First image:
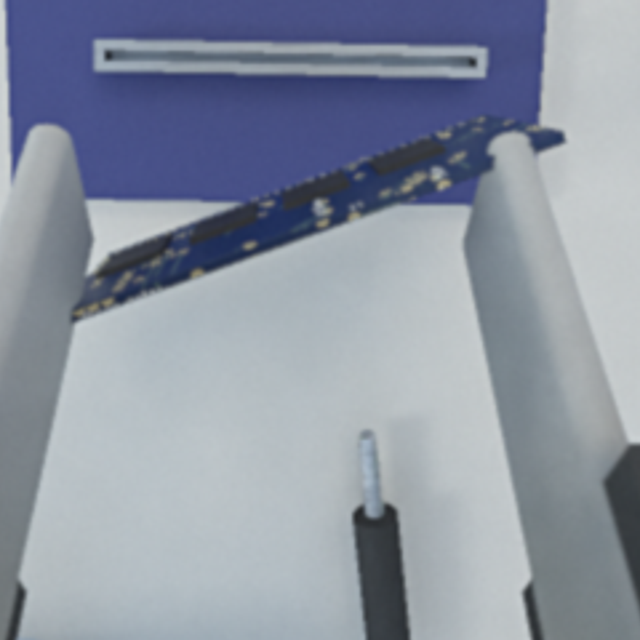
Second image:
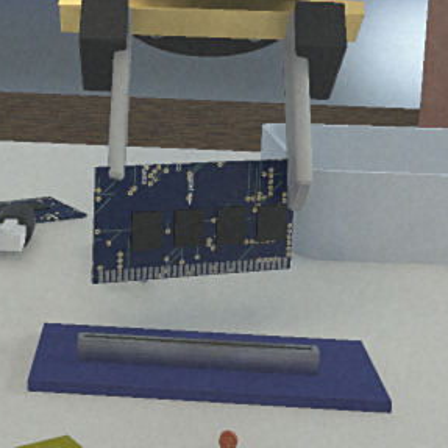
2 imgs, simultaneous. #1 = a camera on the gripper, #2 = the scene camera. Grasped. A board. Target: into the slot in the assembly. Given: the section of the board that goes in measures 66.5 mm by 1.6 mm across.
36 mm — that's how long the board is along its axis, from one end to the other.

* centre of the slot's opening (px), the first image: (291, 58)
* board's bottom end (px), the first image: (296, 187)
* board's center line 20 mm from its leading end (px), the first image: (301, 209)
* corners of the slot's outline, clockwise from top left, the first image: (109, 49), (472, 56), (471, 67), (109, 60)
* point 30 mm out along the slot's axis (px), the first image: (295, 56)
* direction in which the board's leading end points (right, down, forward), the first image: [-0.02, -0.15, 0.99]
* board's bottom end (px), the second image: (193, 275)
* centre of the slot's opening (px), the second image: (197, 342)
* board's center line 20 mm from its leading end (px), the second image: (196, 213)
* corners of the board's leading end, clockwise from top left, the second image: (95, 282), (284, 267), (286, 269), (96, 284)
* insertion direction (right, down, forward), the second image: [-0.03, 0.99, 0.13]
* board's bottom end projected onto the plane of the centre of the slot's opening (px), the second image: (191, 316)
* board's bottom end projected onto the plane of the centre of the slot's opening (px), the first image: (295, 176)
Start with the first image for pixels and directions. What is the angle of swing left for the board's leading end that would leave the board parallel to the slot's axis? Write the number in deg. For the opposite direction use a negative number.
0
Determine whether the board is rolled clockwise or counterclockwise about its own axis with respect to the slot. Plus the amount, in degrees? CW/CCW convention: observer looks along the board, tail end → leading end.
21° counterclockwise
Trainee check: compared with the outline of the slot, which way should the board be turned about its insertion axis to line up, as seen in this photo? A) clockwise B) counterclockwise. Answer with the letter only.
A
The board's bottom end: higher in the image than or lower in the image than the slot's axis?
lower
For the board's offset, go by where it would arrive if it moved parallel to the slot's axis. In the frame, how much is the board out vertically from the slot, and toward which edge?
21.4 mm, toward the bottom edge
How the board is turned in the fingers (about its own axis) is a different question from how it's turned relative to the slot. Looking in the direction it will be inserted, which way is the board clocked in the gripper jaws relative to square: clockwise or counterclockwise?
Counterclockwise
